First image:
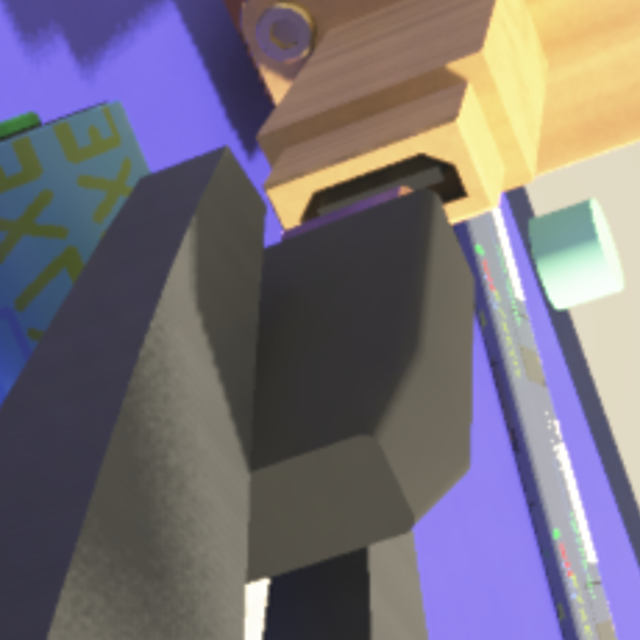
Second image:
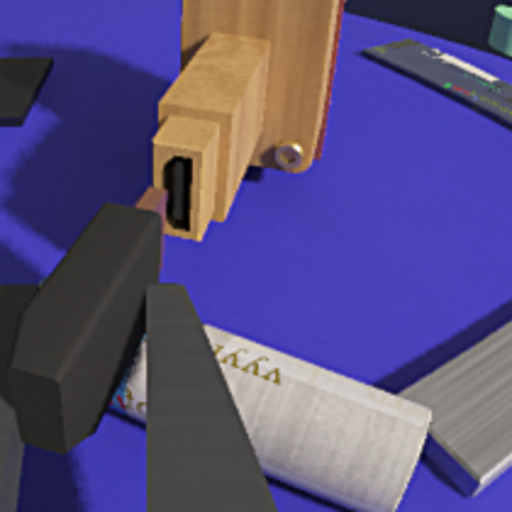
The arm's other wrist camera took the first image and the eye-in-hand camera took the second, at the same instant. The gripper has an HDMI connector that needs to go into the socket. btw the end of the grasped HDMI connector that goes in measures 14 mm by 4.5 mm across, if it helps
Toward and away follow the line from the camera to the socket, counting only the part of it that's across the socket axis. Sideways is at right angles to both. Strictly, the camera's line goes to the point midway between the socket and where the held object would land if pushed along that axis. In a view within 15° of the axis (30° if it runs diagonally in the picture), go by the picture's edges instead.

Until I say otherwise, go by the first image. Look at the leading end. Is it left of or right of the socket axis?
left

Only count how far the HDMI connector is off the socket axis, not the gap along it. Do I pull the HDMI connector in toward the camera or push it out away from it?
Push it out away from the camera, 0.8 mm.

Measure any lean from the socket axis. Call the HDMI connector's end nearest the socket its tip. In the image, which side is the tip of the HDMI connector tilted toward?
Left

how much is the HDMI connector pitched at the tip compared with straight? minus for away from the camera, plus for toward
-3°
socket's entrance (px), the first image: [378, 198]
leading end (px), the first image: [353, 232]
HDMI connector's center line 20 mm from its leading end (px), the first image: [327, 343]
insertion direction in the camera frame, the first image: [0.13, -0.44, 0.89]
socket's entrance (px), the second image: [176, 193]
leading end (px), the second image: [151, 226]
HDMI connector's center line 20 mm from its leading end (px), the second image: [104, 302]
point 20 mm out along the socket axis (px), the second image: [137, 266]
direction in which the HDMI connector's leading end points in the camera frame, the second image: [0.31, -0.60, 0.74]
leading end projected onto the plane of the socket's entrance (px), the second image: [170, 192]
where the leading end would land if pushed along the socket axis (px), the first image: [372, 187]

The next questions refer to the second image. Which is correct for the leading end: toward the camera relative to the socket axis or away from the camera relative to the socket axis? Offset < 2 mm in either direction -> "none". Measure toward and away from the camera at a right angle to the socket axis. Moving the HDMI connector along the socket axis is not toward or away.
none

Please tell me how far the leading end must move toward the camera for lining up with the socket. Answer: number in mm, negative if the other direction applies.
0.5
